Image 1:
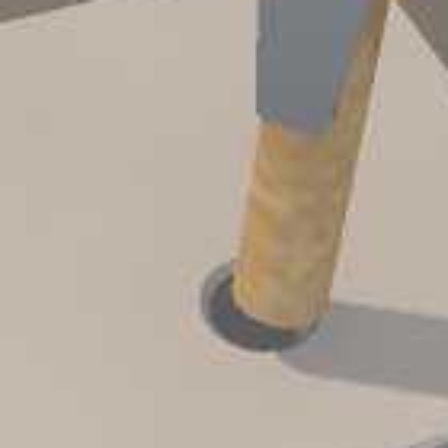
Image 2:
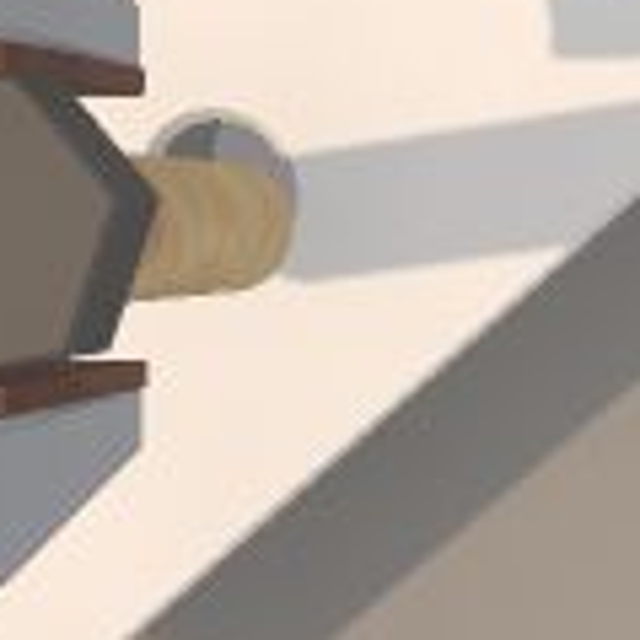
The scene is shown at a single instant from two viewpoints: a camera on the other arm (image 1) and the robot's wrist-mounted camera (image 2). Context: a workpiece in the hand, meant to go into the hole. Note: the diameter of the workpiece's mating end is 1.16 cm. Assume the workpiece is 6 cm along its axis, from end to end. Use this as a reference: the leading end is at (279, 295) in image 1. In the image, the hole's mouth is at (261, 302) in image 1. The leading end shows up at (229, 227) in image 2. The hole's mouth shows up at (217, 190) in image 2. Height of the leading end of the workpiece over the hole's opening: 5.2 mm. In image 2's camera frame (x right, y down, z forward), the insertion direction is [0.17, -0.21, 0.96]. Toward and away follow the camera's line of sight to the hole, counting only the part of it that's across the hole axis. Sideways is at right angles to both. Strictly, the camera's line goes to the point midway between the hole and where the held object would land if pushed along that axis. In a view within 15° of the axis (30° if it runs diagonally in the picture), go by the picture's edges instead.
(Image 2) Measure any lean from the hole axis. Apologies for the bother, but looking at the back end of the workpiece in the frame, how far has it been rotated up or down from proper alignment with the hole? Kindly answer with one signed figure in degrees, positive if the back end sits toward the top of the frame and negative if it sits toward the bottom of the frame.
+9°
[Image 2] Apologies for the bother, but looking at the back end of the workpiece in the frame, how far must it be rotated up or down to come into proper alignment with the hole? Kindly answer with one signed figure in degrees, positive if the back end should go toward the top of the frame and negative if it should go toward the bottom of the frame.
-9°
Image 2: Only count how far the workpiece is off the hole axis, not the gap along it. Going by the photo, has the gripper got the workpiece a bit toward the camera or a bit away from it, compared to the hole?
A bit toward the camera, 1.1 mm.
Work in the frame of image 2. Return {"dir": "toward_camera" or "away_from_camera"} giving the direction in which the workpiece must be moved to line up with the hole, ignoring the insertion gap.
{"dir": "away_from_camera"}
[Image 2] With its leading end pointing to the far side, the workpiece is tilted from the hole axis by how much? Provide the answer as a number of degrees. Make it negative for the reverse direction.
+7
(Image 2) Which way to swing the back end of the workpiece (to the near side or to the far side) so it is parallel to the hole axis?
Far side
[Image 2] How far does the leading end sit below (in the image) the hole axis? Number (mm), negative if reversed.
+3.4
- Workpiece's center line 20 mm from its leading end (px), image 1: (305, 159)
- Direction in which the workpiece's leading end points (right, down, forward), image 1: [-0.13, 0.87, 0.47]
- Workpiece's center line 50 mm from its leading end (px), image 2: (21, 228)
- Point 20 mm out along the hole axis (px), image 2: (144, 233)
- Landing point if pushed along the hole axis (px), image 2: (246, 216)
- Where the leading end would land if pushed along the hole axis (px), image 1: (276, 323)
